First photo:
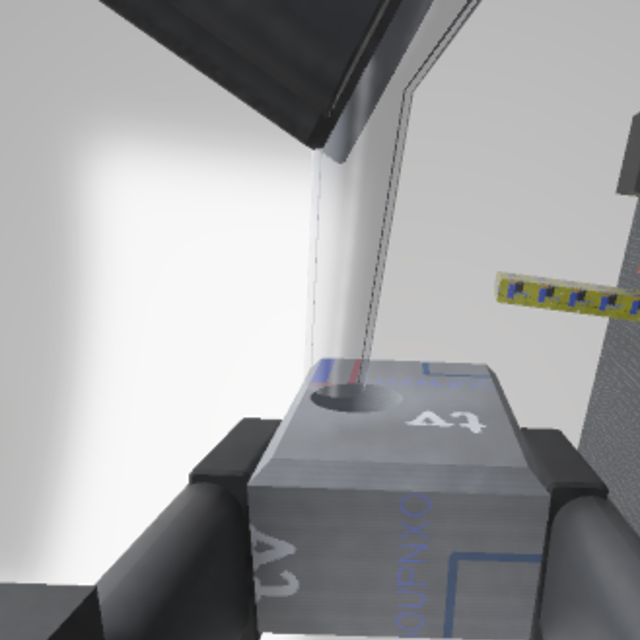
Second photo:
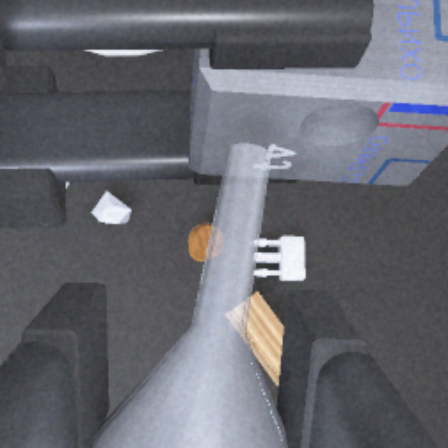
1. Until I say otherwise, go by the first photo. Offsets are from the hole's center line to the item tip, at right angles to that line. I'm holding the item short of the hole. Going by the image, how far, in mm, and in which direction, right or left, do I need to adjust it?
3 mm, right
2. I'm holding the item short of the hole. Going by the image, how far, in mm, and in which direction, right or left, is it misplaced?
3 mm, left
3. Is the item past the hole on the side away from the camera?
No
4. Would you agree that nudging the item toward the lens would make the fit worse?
Yes
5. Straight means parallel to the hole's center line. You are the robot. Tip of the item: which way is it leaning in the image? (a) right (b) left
b
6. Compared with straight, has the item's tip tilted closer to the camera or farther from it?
Farther from the camera.
